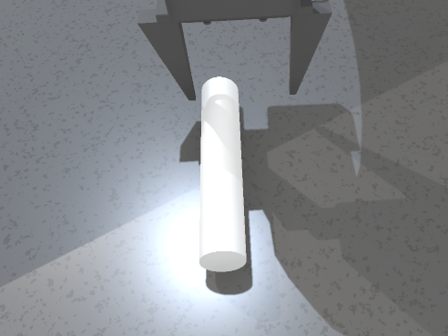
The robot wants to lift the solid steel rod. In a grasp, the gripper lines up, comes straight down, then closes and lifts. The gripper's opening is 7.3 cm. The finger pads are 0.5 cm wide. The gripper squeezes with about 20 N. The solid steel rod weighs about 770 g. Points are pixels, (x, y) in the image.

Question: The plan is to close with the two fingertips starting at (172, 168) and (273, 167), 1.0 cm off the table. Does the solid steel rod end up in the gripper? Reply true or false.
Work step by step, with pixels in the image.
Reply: Way in: clear.
The fingers overlap it by 1.9 cm from their tips.
Width at the pads: 2.9 cm
Once gripped, the pads press on it head-on.
Weight: about 770 g
Center of mass: (221, 165), 0.2 cm horizontally from the middle of where it's gripped
The pads can hold that.
Answer: true
